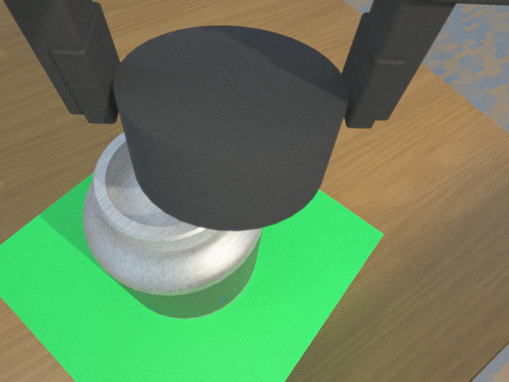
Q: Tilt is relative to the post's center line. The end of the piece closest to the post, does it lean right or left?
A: It leans left.

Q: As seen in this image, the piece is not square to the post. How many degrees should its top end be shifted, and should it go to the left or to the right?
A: 4 degrees, to the left

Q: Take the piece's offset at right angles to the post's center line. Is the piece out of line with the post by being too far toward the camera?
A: Yes

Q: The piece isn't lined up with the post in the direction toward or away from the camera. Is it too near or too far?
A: Too near

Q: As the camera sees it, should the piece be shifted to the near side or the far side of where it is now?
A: the far side

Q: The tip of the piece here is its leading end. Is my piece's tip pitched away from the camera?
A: No.

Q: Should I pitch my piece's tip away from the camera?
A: Yes.

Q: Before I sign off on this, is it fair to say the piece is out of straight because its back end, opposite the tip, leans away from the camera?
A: Yes

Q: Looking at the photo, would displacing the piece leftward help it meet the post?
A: Yes

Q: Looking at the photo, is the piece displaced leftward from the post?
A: No

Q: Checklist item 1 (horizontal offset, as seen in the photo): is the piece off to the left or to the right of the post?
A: Right
